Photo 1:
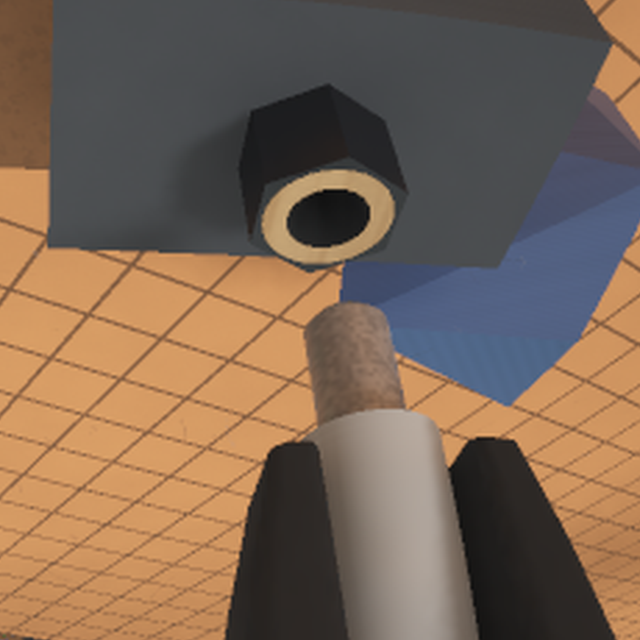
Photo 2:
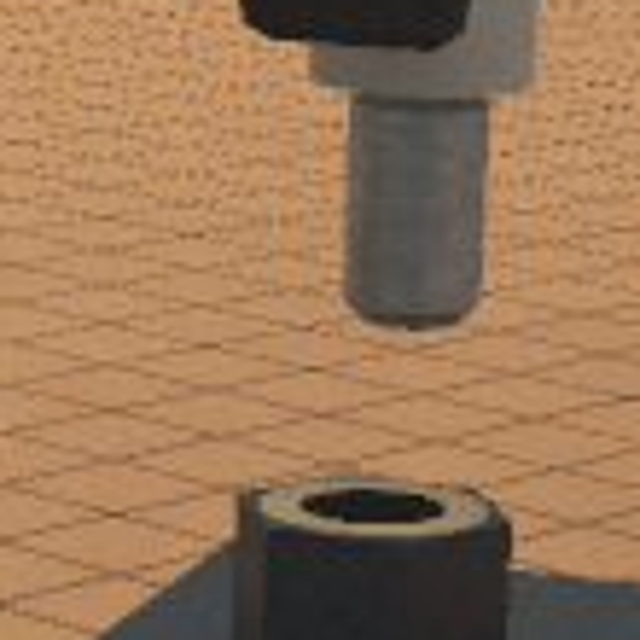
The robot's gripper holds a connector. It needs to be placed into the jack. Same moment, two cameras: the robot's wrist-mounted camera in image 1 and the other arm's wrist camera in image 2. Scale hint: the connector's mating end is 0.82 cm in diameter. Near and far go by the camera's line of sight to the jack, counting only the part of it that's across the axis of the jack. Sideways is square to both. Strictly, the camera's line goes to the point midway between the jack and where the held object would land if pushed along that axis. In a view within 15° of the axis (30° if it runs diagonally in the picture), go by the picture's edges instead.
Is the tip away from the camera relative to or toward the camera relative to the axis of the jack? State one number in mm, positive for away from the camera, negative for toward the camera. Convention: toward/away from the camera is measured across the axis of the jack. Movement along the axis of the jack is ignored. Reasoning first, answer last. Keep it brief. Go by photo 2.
Photo 2: tip at (409, 320), jack at (372, 507)
Photo 1: tip at (343, 319), jack at (328, 218)
Let g be the gap along the axis, d the offset away from photo 2's camera, and s the offset to the right in photo 2
s ≈ 1.7 mm
In photo 2 it looks 11.0 mm out along the axis: 0.97 g + 0.24 d = 11.0
In photo 1 it looks -0.7 mm across the axis (right is positive): 0.99 d - 0.13 s = -0.7
Solving: g = 11.5 mm, d = -0.5 mm
So: -0.5
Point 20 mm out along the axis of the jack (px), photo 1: (363, 385)
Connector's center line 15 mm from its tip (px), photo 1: (369, 458)
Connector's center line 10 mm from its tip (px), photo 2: (417, 149)
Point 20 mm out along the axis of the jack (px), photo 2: (387, 172)
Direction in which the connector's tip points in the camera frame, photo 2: [-0.03, 0.94, 0.35]
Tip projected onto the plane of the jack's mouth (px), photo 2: (401, 510)
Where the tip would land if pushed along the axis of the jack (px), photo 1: (324, 230)
